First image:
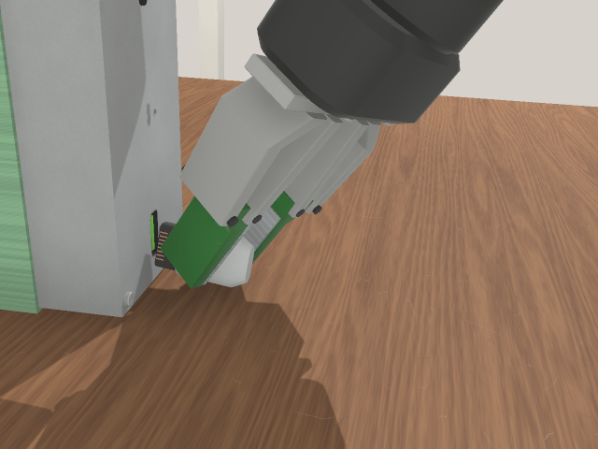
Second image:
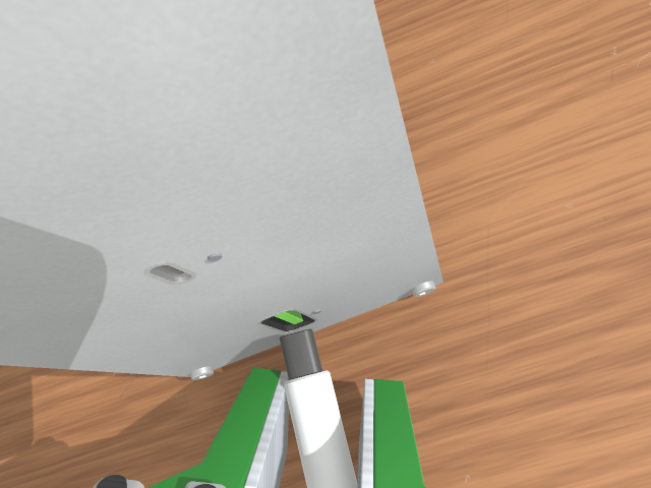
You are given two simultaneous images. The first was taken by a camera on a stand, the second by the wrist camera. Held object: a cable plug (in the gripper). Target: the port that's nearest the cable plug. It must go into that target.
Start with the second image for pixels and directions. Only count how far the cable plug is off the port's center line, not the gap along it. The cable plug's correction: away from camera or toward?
Toward the camera.
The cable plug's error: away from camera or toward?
Away from the camera.
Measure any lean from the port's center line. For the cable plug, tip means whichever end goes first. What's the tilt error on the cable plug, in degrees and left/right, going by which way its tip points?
3.3° right
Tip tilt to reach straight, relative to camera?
6.7° away from the camera.
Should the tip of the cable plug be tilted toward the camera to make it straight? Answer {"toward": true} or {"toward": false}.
{"toward": false}
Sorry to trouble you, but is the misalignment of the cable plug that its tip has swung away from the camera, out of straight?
No
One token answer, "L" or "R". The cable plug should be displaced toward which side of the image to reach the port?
L
